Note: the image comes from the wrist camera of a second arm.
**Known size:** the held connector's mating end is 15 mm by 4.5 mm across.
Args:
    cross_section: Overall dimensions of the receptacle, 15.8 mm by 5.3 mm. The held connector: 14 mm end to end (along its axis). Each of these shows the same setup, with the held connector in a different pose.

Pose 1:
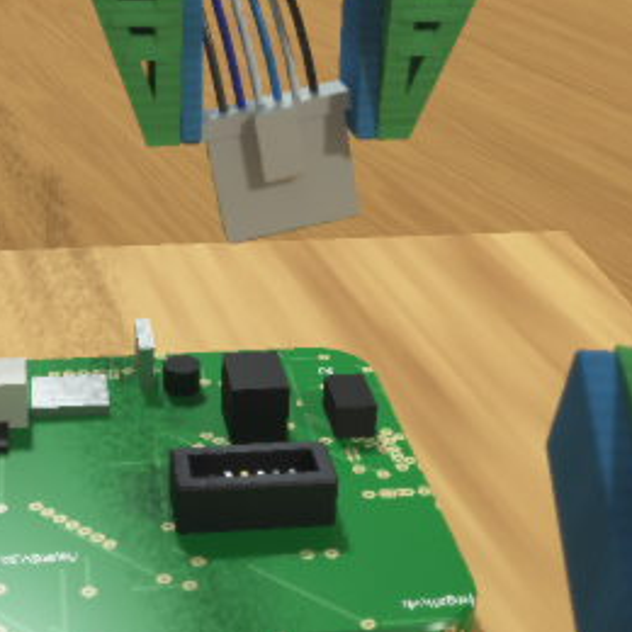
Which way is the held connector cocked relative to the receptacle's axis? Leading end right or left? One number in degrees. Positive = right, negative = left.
+12.2
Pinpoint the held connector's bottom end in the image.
(291, 224)

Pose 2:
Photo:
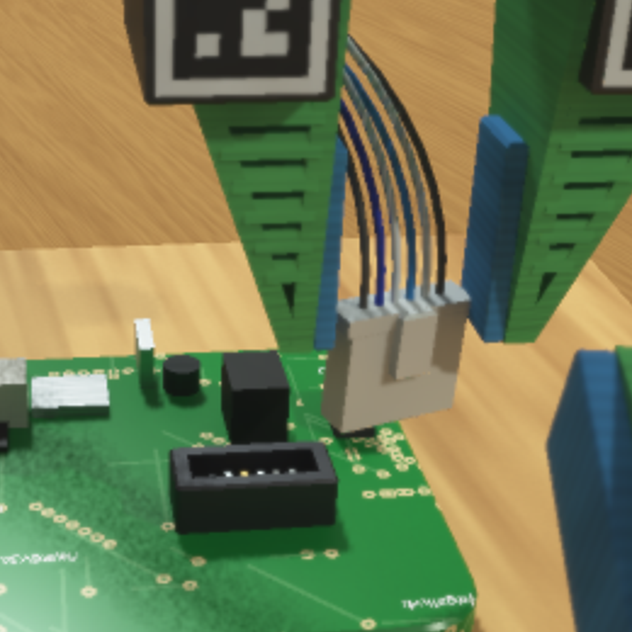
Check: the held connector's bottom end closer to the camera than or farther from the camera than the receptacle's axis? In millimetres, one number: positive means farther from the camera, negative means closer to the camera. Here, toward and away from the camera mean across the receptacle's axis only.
-6.0
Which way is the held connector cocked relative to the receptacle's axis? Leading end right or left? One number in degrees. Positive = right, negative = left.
-2.2
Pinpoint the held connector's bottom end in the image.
(386, 412)

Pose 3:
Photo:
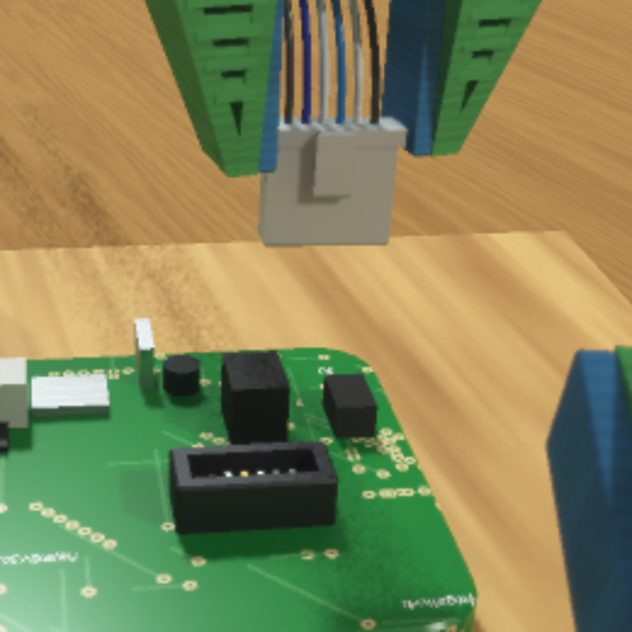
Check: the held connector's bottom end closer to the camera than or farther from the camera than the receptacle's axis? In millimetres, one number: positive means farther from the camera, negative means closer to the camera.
+8.7
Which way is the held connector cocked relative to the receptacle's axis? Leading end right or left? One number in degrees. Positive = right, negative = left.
-0.9
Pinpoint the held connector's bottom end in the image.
(322, 240)

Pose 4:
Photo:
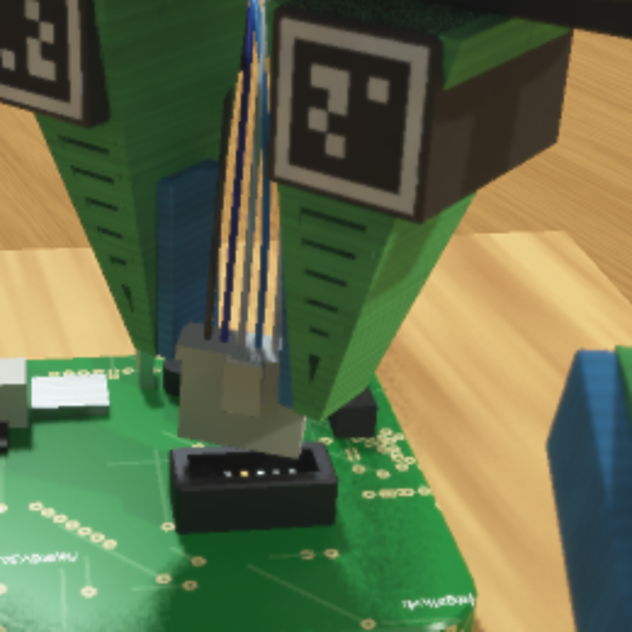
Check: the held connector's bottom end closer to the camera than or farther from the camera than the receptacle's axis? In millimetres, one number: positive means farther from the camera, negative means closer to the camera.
+1.2
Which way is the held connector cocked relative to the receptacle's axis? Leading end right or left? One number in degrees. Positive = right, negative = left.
-2.7
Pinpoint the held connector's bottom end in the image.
(240, 438)

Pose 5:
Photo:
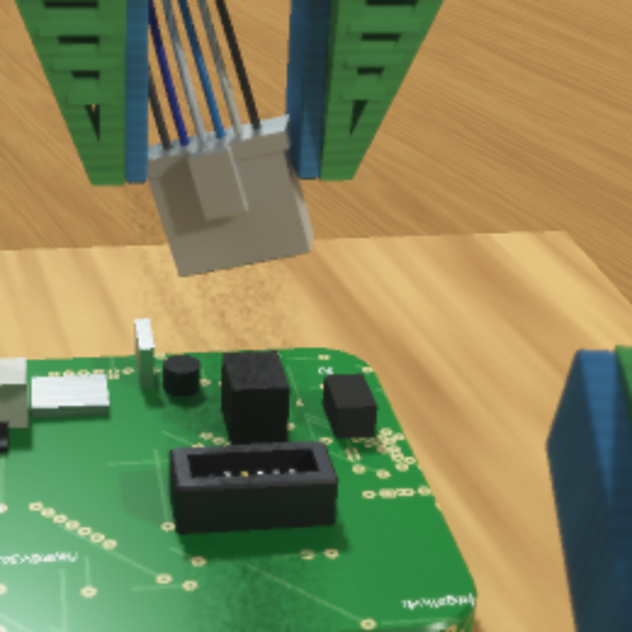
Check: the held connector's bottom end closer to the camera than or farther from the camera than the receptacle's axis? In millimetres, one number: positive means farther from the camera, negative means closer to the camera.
-3.2
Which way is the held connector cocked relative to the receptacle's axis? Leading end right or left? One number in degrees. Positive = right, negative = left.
+16.8
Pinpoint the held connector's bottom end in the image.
(247, 258)

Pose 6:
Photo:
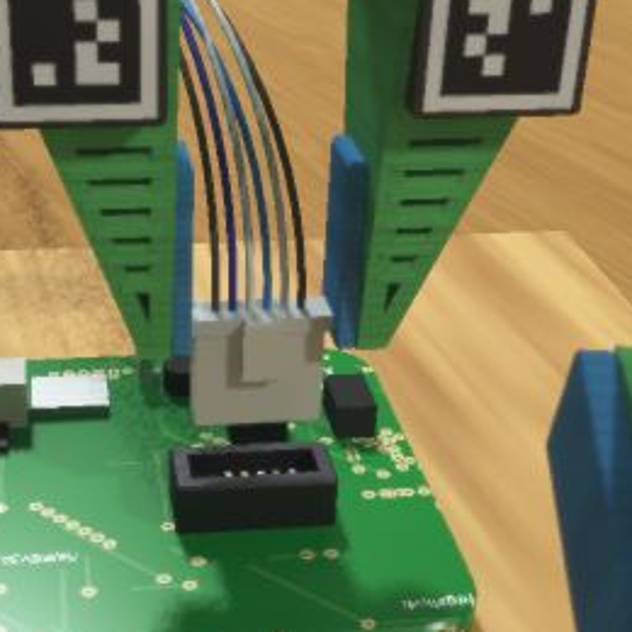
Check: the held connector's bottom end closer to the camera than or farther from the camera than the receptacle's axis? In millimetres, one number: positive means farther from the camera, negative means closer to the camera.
0.0
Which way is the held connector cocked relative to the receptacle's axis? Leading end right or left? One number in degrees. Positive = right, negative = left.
0.0
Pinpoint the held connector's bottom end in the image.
(254, 414)

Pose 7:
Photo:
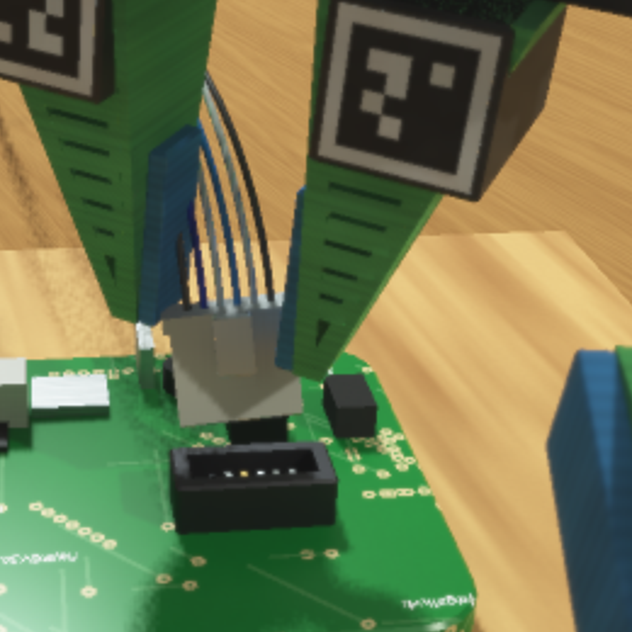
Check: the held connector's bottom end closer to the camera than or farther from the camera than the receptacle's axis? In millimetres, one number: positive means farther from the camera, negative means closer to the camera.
+2.3
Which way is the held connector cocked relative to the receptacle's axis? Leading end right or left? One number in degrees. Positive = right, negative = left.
+7.0
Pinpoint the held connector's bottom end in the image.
(240, 414)
